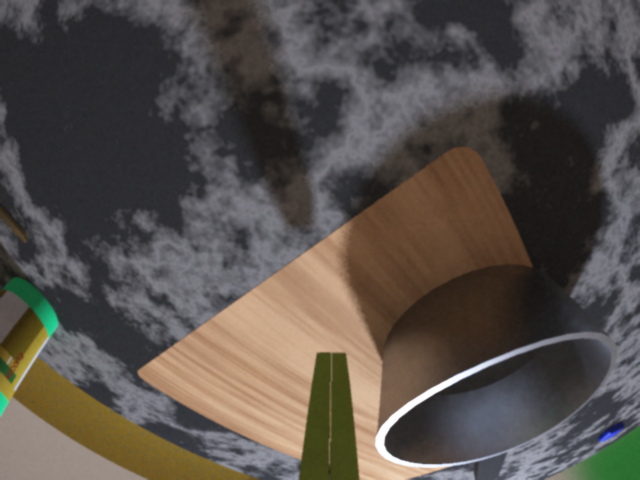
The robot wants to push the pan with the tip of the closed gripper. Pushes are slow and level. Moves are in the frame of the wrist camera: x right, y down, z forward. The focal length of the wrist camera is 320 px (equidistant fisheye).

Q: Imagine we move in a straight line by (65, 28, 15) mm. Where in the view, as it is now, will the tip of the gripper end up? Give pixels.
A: (459, 393)

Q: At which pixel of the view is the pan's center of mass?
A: (486, 375)

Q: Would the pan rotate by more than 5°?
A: No.

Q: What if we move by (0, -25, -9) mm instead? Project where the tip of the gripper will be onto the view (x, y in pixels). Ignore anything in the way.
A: (332, 305)

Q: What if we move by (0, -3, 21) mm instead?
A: (329, 339)

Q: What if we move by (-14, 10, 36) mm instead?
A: (302, 352)

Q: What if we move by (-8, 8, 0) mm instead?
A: (311, 378)

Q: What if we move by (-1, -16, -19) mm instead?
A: (329, 337)

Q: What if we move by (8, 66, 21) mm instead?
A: (344, 456)
